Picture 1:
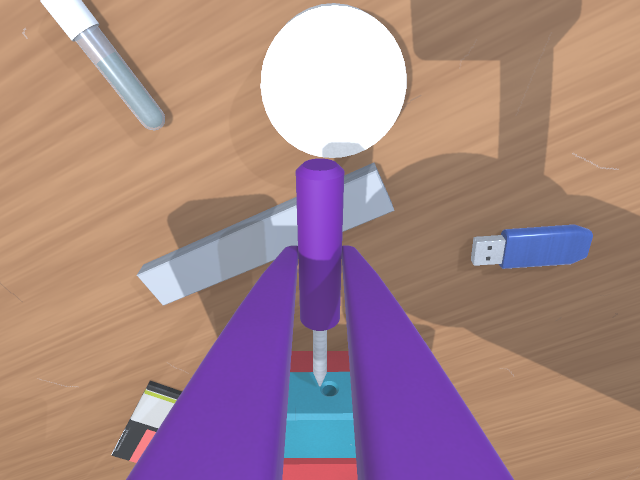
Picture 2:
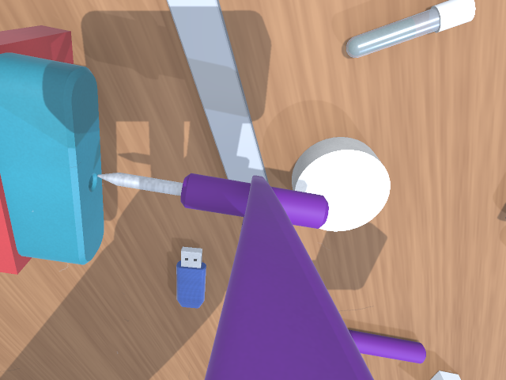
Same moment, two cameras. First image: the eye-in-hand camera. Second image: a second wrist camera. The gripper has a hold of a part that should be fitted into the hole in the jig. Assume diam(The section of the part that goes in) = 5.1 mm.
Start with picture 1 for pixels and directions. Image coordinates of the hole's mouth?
(329, 388)
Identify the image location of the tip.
(320, 385)
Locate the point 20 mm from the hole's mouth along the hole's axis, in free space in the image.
(329, 351)
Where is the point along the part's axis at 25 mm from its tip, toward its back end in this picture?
(320, 337)
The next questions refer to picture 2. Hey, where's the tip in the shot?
(97, 175)
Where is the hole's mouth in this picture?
(92, 182)
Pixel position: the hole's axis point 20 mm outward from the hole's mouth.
(145, 191)
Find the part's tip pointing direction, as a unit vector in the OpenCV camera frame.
[-0.98, -0.16, -0.10]
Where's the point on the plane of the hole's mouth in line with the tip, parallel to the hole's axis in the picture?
(92, 174)
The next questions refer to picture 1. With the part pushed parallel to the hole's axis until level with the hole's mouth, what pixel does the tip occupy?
(320, 389)
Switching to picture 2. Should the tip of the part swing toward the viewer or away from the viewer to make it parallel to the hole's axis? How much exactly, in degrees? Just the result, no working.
1° away
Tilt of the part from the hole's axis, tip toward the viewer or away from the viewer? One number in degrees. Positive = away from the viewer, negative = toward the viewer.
-1
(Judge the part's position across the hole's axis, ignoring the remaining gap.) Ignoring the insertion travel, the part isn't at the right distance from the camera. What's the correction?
Move it farther from the camera.
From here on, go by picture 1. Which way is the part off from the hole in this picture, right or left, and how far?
Left, 3.7 mm
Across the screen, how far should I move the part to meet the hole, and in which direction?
3.7 mm to the right
